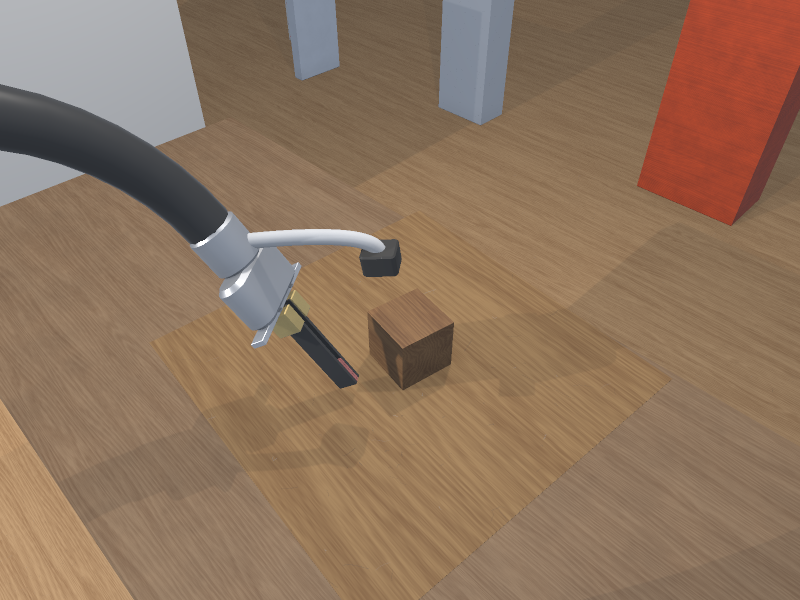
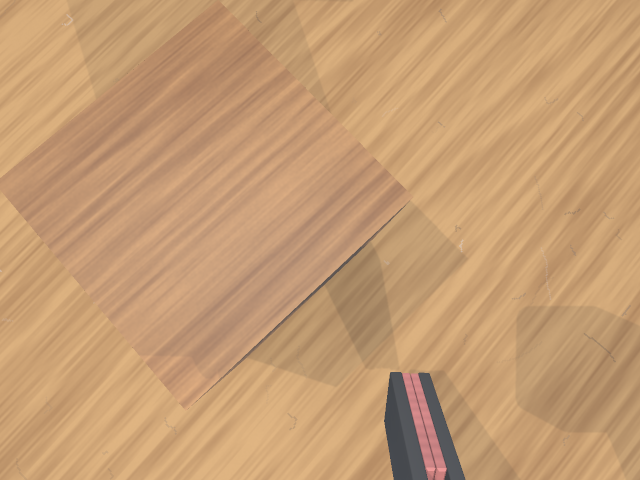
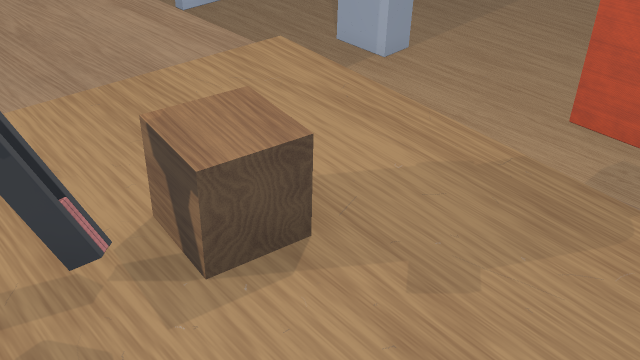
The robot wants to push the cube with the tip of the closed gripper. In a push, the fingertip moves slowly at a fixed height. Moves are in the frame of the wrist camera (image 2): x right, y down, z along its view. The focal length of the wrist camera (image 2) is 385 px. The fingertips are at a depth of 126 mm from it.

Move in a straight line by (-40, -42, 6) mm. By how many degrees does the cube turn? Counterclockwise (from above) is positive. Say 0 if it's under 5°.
0

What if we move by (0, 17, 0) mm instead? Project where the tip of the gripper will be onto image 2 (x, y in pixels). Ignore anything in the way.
(406, 449)

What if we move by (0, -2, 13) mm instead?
(398, 379)
